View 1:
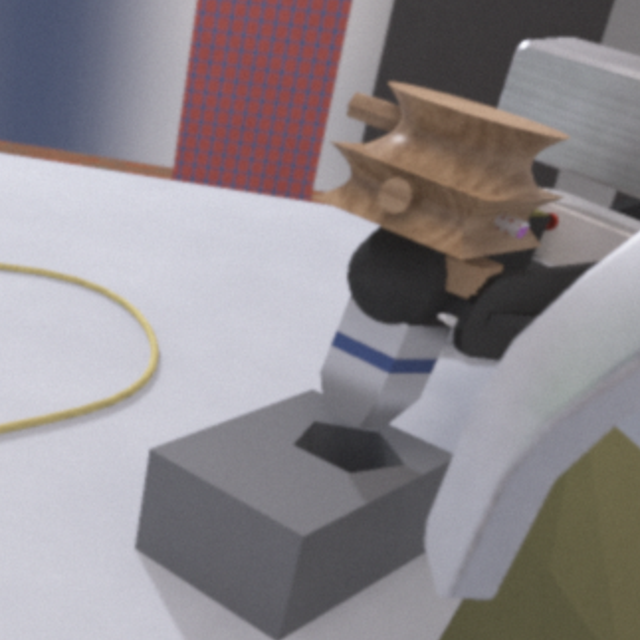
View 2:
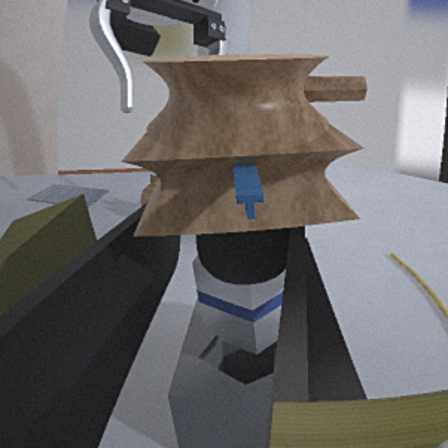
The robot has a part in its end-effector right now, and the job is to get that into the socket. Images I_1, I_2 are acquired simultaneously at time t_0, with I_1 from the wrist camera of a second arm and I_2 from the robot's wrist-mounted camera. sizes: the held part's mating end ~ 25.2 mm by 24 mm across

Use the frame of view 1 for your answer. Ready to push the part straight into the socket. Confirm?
No. Tilt the part's rear end 8° to the left and 4° nearer to the camera, pivoting on its bottom. Roll it 7° clockwise, as seen from its rear end. Shift the part 0.9 mm to the right and 1.8 mm nearer to the camera. Then slide it straight in.
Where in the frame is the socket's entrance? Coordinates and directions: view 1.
(348, 446)
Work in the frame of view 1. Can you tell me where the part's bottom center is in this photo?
(352, 413)
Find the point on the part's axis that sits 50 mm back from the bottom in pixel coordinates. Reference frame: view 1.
(435, 216)
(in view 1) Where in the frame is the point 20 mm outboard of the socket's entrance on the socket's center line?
(367, 373)
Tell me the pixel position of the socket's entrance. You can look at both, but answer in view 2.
(247, 351)
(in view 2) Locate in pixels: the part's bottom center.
(253, 332)
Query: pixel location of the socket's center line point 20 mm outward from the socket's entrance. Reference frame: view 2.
(247, 296)
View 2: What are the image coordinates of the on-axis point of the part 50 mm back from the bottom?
(238, 165)
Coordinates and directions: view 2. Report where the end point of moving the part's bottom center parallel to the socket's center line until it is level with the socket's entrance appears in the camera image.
(252, 354)
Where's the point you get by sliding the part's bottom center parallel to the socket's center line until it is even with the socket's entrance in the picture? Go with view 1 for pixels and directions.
(345, 442)
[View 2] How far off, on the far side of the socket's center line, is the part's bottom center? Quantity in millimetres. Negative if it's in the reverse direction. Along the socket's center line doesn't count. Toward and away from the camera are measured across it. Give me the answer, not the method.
-1.1
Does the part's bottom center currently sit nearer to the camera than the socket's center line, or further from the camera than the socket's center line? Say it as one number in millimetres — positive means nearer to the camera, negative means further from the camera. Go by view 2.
+1.1
